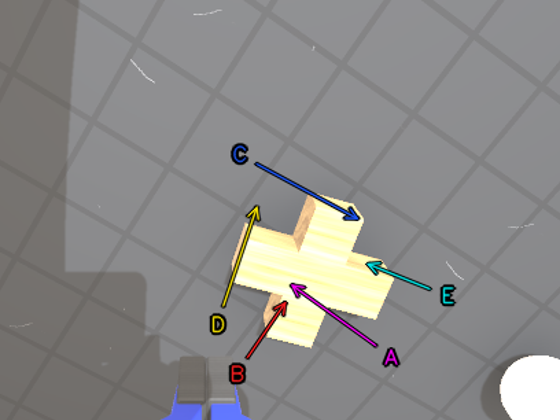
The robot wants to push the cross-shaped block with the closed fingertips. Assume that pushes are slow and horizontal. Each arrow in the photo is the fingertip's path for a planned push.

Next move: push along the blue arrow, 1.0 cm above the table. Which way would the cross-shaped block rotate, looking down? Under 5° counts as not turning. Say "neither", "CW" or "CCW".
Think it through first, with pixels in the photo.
The push goes from (256, 163) to (357, 218).
In the photo, it goes mostly right.
The center of mass is at (309, 270).
The push's line passes above the center of mass.
Pushing right, above the center of mass, turns it clockwise.
Answer: CW
